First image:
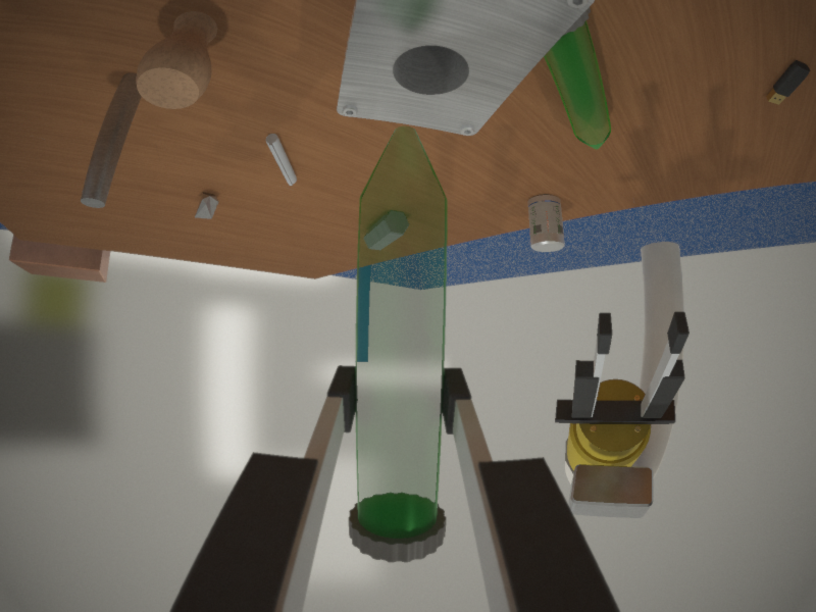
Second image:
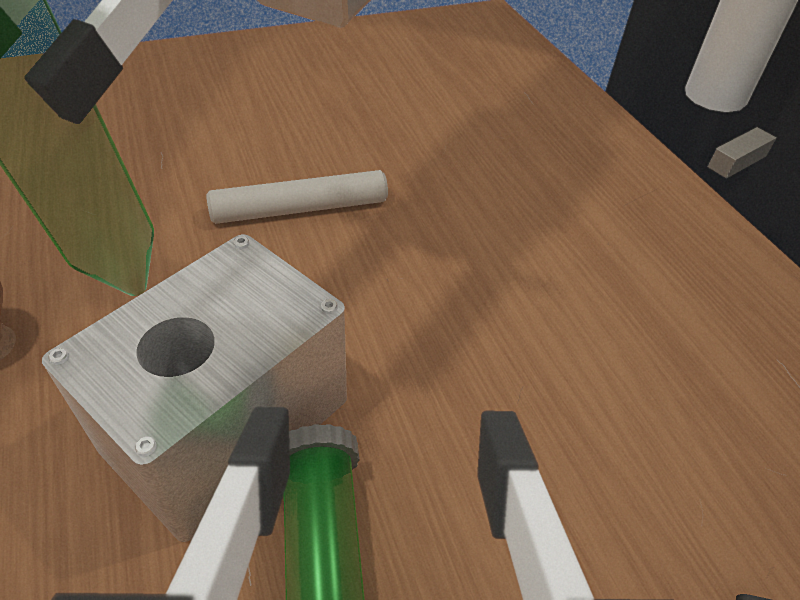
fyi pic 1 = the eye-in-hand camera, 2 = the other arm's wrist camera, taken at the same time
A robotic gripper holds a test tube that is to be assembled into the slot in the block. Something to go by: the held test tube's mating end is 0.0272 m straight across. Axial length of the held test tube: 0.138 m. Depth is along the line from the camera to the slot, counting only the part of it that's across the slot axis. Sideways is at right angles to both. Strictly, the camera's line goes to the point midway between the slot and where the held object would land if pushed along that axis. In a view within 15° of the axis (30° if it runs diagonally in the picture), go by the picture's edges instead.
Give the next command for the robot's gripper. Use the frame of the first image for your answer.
Swing the test tube's rear end 7° nearer to the camera, pivoting on its leading end. Move the test tube 9 mm to the right and 1 mm nearer to the camera. Then push it straight in.
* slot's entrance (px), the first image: (431, 71)
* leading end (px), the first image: (405, 130)
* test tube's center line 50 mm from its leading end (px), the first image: (401, 281)
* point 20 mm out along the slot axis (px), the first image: (431, 113)
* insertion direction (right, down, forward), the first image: [0.02, -0.99, 0.11]
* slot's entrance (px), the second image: (175, 345)
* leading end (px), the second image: (136, 288)
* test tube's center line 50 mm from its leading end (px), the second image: (73, 178)
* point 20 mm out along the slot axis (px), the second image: (163, 310)
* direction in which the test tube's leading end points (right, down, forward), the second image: [0.01, 0.59, 0.81]
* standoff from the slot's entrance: 27 mm
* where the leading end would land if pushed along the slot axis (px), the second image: (155, 338)
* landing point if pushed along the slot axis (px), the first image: (406, 72)
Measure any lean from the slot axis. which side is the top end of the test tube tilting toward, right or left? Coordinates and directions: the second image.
left
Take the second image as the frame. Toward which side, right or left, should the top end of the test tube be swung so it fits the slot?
right
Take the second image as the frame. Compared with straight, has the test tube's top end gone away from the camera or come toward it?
Toward
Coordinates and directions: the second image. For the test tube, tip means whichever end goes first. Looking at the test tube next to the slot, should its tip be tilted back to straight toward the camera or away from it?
Its tip should be tilted back toward the camera.
